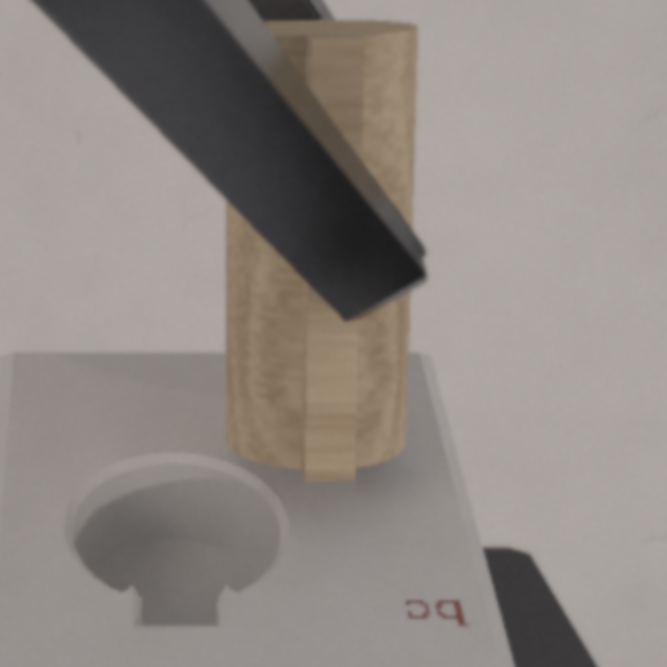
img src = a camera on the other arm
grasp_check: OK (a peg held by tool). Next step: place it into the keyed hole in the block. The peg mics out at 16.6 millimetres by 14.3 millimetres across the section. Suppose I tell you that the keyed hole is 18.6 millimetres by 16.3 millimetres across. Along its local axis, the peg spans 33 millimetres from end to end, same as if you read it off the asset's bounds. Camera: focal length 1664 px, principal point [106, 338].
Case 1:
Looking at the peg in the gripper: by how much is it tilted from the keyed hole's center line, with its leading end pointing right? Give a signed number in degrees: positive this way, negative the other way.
3.2
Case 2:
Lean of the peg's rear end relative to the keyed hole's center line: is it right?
No
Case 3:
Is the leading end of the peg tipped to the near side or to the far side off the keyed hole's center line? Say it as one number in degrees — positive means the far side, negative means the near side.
-19.9
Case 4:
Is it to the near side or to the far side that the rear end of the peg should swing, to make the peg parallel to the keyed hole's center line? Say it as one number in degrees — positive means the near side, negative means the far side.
19.9
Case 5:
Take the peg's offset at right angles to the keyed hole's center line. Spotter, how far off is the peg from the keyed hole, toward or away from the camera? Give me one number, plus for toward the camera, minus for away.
-7.7 mm
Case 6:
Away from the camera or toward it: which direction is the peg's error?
Away from the camera.
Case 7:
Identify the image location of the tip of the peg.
[315, 439]
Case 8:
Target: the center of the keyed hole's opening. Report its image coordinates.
[176, 524]
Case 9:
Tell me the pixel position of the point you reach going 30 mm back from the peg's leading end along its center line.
[321, 62]
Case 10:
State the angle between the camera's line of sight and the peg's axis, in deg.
71.2 deg
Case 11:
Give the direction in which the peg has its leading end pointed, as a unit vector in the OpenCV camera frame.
[0.02, 0.96, 0.26]
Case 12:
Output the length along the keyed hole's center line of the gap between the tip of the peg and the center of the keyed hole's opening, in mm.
3.2 mm
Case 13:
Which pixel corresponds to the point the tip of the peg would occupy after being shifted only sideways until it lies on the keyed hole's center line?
[177, 492]
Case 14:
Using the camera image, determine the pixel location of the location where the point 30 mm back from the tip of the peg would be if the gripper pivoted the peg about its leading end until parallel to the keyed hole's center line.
[346, 104]
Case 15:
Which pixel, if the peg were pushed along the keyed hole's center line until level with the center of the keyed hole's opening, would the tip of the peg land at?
[312, 470]
